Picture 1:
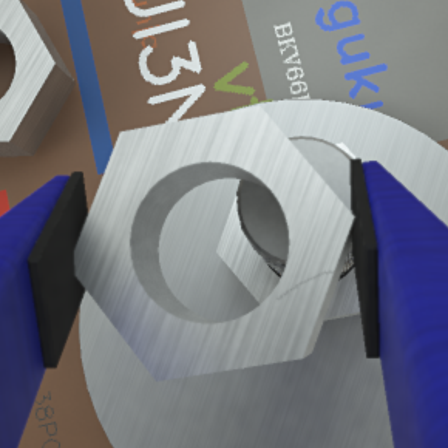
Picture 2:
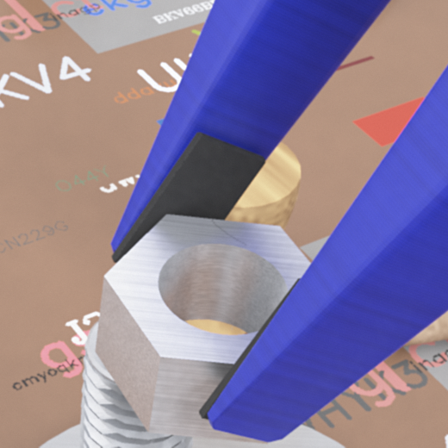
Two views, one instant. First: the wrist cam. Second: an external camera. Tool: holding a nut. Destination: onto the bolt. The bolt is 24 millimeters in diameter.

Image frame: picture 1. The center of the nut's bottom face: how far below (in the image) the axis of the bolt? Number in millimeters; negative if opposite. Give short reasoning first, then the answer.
Leading end at (228, 249), bolt at (301, 200)
Gap along the axis ≈ 3.9 mm
Pushed straight on, it lands at (231, 251)
Its miss has a component of 50.3 px down in the image
Scale that way ≈ 5.71 px/mm
Offset = 50.3 / 5.71 = 8.8 mm
=> 8.8
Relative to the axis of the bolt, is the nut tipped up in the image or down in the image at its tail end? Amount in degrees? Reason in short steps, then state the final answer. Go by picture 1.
Leading end at (228, 249)
20 mm back along its center line: (209, 242)
If it were straight, that would be at (214, 237)
The difference has a component of 4.5 px down in the image
At about 6.59 px/mm, that's 4.5 / 6.59 = 0.7 mm
Its tail end leans asin(0.7 / 20) = 2° that way, so its leading end points up in the image
=> Down, 2°
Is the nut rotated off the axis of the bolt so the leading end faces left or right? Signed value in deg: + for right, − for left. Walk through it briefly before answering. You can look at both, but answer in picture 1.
Leading end at (228, 249)
20 mm back along its center line: (209, 242)
If it were straight, that would be at (214, 237)
The difference has a component of 5.2 px left
At about 6.55 px/mm, that's 5.2 / 6.55 = 0.8 mm
Its tail end leans asin(0.8 / 20) = 2° that way, so its leading end points right
=> 2
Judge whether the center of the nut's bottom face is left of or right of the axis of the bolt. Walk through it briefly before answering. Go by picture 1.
Leading end at (228, 249), bolt at (301, 200)
Gap along the axis ≈ 3.9 mm
Pushed straight on, it lands at (231, 251)
Its miss has a component of 71.2 px left
Scale that way ≈ 5.72 px/mm
Offset = 71.2 / 5.72 = 12.4 mm
=> Left
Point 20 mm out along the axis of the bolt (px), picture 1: (296, 182)
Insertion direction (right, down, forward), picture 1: [0.12, 0.18, 0.98]
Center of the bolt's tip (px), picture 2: (144, 343)
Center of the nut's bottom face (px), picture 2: (209, 364)
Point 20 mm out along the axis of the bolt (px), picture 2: (150, 268)
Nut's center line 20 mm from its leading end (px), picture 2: (223, 289)
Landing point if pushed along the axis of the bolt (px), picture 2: (207, 378)
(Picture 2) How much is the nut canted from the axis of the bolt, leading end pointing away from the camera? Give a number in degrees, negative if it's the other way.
1
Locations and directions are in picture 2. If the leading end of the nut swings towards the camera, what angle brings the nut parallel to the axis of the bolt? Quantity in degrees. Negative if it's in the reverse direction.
1
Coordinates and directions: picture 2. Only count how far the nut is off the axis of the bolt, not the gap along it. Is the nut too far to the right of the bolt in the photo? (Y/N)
Y
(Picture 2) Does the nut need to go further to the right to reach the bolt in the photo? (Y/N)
N
